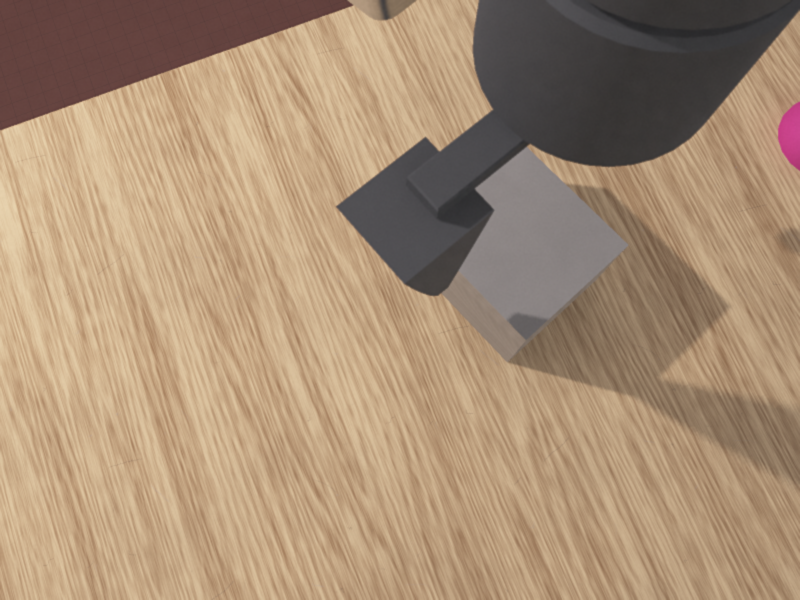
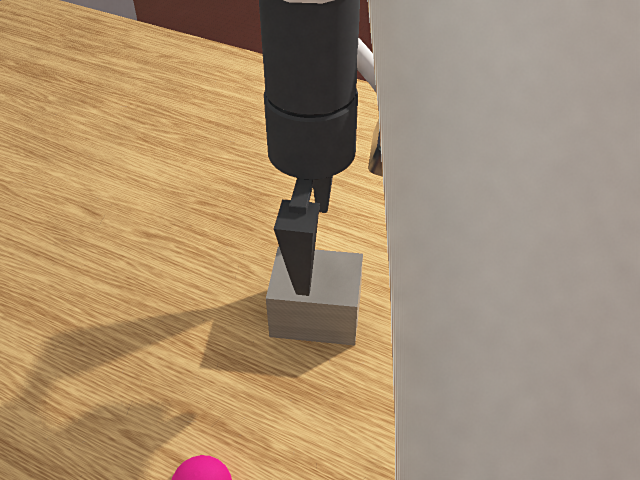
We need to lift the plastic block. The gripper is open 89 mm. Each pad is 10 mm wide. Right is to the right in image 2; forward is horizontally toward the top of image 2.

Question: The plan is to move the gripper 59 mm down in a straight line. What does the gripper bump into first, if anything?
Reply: Nothing
